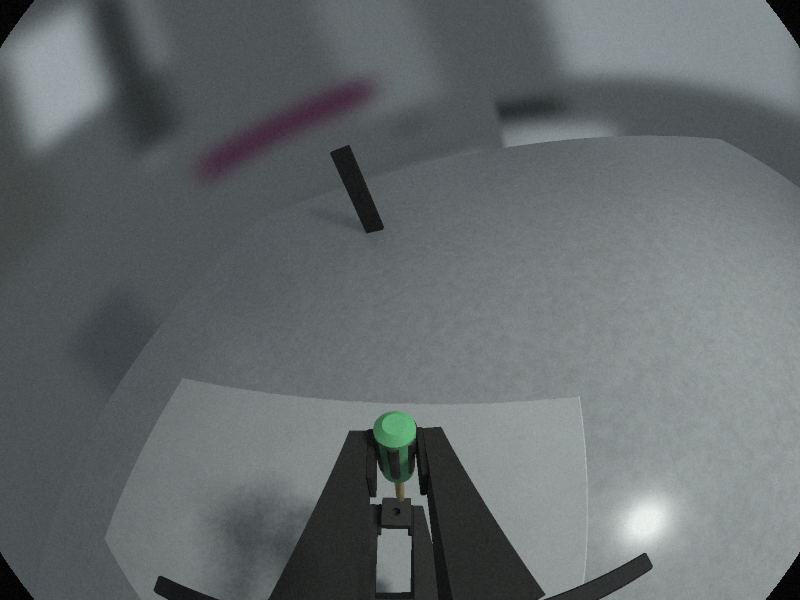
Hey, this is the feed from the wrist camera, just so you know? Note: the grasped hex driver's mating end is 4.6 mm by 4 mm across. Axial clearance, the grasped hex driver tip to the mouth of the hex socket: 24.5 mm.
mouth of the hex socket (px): (396, 511)
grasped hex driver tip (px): (400, 498)
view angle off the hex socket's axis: 9.9 degrees
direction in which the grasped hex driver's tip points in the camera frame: [0.02, 0.81, 0.59]
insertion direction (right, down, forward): [-0.05, 0.77, 0.63]
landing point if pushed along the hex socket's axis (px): (398, 505)
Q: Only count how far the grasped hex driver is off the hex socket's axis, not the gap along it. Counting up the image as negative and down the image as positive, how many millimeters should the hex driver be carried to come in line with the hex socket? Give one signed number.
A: +3.9 mm
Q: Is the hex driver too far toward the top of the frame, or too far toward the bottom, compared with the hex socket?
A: Too far toward the top
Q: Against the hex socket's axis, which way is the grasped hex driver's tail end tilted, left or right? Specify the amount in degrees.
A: 4.2 degrees left
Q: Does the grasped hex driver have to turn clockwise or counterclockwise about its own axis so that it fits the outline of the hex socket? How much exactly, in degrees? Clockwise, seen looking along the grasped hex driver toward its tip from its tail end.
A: Can't tell exactly from this view: somewhere between 19.0 degrees clockwise and 16.0 degrees counterclockwise. I'd look again from closer, or from another side.
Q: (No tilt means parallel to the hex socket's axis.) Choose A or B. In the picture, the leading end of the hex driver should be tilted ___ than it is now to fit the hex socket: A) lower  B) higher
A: B
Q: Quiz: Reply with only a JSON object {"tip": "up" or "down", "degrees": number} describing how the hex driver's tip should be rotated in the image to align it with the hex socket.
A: {"tip": "up", "degrees": 3.1}
